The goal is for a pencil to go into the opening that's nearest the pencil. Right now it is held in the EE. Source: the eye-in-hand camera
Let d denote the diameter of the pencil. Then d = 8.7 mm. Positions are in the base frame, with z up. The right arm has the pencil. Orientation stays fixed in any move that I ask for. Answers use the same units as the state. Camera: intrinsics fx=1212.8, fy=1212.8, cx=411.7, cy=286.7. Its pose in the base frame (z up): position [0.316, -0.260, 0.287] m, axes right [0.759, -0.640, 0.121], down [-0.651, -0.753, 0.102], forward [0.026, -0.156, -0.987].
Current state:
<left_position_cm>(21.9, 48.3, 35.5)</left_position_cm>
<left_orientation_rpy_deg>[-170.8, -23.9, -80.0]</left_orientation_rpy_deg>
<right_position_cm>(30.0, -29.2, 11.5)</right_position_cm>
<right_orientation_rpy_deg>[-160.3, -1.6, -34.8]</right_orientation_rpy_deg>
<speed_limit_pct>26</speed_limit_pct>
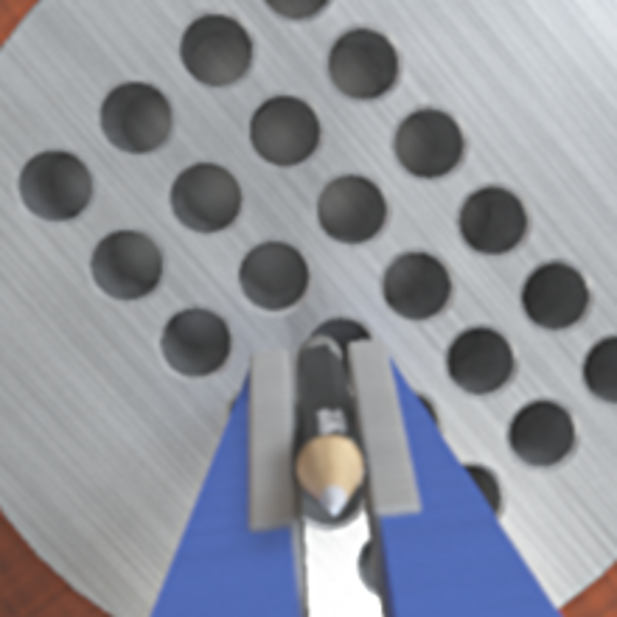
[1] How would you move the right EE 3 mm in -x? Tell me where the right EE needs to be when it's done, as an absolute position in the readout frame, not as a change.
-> (29.7, -29.2, 11.5)

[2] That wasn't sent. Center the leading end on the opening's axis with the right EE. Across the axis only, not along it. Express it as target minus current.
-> (0.3, -0.3, 0.0)
